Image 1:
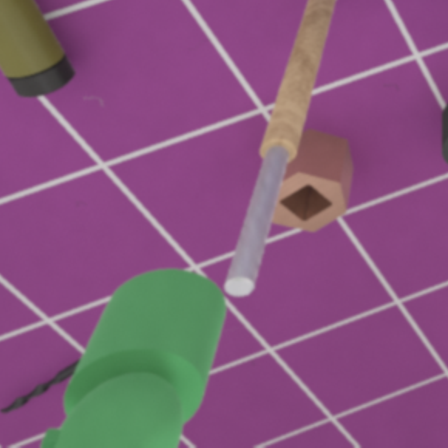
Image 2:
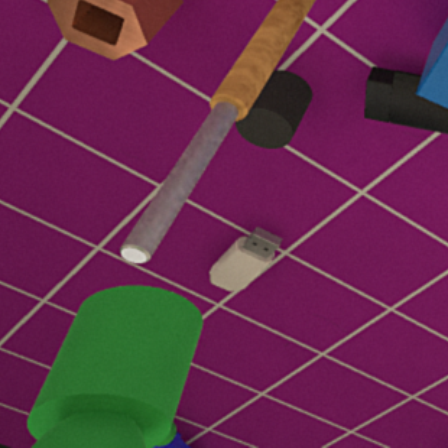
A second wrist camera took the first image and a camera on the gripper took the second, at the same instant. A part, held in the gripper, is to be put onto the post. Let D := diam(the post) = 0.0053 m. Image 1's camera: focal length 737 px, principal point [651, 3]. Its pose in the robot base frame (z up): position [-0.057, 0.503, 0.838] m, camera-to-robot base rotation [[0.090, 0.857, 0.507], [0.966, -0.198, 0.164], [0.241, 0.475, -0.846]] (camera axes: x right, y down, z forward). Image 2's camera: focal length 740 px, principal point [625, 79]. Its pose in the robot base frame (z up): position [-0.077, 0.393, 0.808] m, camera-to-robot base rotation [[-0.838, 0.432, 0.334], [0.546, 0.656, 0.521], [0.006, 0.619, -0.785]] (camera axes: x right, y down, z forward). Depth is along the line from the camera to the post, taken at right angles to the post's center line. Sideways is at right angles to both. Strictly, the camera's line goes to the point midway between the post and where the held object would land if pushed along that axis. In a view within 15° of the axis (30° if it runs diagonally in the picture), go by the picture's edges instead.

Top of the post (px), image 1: [238, 288]
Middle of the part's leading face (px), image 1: [167, 310]
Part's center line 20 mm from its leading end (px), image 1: [129, 411]
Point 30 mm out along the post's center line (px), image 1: [196, 433]
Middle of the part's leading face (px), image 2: [142, 317]
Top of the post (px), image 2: [133, 255]
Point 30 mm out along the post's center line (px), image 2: [33, 412]
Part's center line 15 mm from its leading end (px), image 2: [107, 410]
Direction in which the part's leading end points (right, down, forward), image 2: [-0.17, -0.61, 0.77]
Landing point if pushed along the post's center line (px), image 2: [200, 218]
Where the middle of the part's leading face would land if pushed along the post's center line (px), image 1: [201, 221]
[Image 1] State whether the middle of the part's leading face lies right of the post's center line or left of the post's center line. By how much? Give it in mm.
Left, 9.9 mm
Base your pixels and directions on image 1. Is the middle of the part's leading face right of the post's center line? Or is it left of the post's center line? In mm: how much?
Left, 9.9 mm
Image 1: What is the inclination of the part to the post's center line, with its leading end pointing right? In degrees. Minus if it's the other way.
-1
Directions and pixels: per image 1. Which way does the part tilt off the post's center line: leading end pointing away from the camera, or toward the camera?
Away
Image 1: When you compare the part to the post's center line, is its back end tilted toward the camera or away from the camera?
Toward
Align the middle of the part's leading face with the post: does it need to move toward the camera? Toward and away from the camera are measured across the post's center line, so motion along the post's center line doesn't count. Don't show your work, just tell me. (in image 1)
No
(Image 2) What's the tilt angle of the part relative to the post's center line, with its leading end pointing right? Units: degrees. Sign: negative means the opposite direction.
-8
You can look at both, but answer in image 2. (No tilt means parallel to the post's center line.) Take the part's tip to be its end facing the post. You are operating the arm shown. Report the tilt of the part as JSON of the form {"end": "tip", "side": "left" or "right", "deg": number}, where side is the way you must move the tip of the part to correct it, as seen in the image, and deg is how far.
{"end": "tip", "side": "right", "deg": 8}
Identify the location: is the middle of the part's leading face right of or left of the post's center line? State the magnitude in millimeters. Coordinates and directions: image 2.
Right, 6.3 mm
